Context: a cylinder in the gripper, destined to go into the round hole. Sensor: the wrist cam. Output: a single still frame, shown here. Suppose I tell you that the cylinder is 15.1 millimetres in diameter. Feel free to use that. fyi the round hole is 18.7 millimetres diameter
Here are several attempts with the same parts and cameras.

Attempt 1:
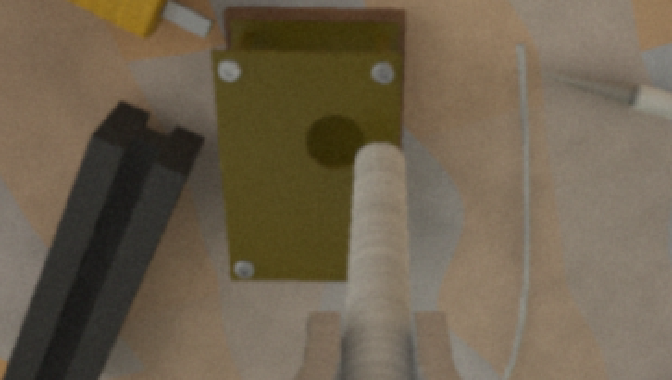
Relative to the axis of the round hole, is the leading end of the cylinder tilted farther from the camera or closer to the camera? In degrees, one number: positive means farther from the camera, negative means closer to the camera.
-8

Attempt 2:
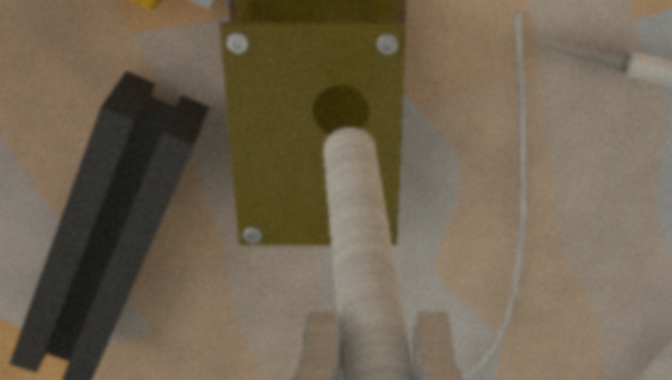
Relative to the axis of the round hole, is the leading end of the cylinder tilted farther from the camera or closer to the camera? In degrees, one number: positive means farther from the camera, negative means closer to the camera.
-10

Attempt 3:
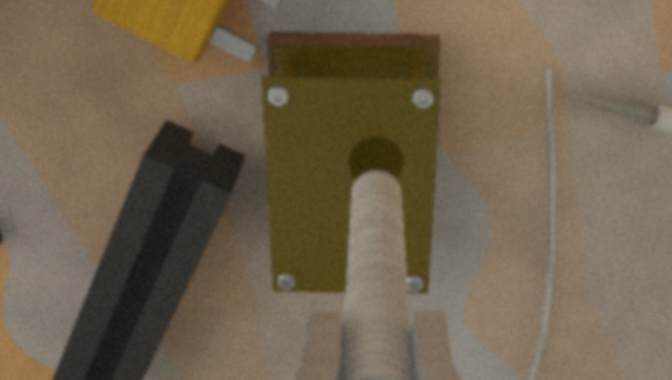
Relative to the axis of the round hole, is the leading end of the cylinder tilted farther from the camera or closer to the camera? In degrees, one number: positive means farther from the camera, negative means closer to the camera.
0

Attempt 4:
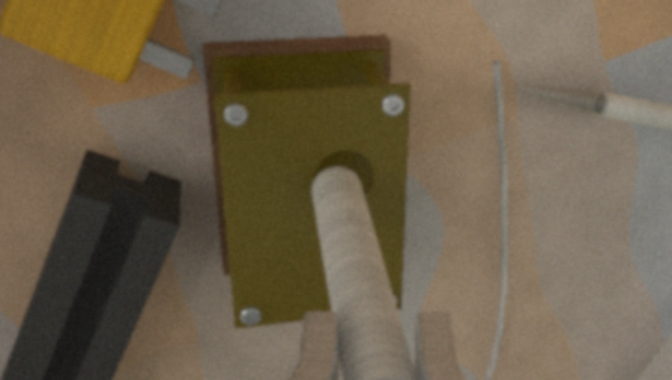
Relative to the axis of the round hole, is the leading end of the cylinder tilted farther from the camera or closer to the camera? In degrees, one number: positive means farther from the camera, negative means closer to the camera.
0

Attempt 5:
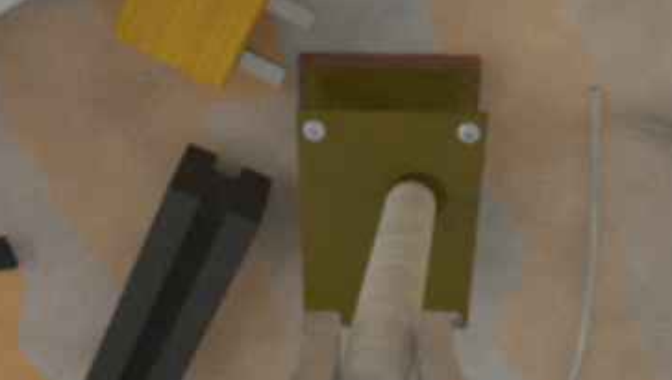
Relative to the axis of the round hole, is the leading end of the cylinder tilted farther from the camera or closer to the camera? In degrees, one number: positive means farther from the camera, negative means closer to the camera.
6

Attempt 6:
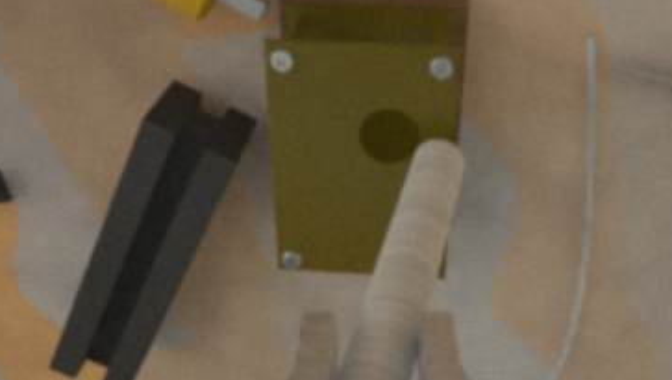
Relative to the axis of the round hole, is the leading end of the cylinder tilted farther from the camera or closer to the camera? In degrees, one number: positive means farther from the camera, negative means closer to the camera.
-7
